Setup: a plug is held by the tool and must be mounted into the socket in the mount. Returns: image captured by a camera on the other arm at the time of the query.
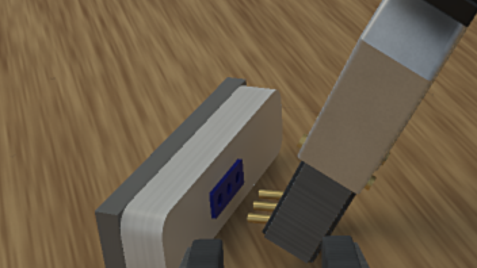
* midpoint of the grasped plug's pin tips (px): x=254, y=205
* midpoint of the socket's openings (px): x=229, y=188
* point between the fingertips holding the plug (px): x=305, y=219
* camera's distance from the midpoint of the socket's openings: 33.4 cm
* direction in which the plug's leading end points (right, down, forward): [-0.98, -0.10, 0.18]
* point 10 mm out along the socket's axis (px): x=255, y=192
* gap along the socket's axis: 12.0 mm
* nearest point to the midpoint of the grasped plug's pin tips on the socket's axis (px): x=260, y=193
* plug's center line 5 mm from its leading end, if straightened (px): x=267, y=207
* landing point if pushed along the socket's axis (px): x=222, y=200
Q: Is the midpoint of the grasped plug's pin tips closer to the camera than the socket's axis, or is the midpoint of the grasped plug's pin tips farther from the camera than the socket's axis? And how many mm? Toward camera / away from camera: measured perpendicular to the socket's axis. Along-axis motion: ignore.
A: 4.8 mm closer
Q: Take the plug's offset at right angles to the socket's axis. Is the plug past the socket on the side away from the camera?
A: No
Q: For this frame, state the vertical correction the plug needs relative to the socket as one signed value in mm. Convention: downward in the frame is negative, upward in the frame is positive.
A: +4.6 mm
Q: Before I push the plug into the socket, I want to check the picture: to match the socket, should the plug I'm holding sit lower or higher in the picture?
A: higher
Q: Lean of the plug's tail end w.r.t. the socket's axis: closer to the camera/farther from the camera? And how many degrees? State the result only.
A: 7° farther
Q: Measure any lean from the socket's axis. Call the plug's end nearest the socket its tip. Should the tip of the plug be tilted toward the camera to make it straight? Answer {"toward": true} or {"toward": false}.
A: {"toward": false}
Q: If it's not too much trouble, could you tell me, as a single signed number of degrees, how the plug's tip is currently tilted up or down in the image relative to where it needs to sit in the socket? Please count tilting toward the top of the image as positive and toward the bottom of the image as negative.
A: -4°
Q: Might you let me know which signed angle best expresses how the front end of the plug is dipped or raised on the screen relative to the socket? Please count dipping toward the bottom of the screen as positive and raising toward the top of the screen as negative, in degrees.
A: +4°
